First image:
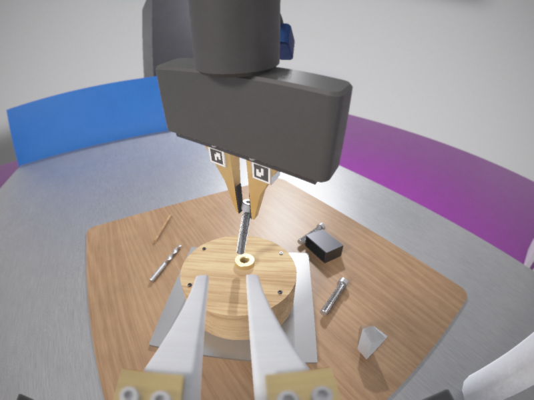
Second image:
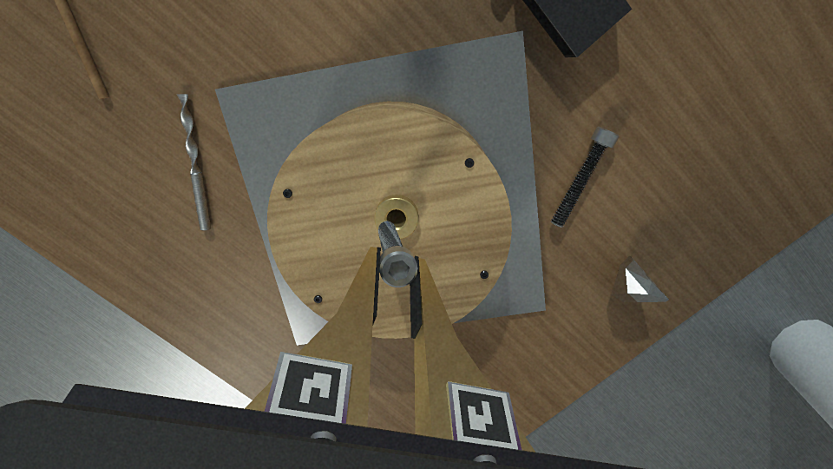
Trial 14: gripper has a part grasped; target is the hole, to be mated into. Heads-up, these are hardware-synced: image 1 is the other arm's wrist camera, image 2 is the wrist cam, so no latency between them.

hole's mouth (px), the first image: (244, 259)
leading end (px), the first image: (240, 252)
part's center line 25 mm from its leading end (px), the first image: (243, 231)
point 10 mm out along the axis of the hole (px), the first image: (244, 252)
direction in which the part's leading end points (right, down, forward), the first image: [-0.19, 0.90, 0.39]
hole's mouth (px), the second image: (396, 219)
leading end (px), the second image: (386, 229)
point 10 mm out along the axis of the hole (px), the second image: (394, 226)
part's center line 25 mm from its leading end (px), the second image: (391, 244)
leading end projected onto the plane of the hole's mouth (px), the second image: (388, 222)
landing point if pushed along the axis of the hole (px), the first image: (240, 259)
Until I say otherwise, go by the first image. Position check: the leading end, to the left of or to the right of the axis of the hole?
left
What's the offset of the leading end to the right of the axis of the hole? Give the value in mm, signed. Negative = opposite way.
-3.9
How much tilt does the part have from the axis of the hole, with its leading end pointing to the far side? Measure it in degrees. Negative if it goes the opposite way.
-3
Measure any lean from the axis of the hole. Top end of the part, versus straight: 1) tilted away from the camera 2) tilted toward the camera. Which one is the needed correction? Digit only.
2
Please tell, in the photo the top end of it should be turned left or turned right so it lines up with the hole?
left
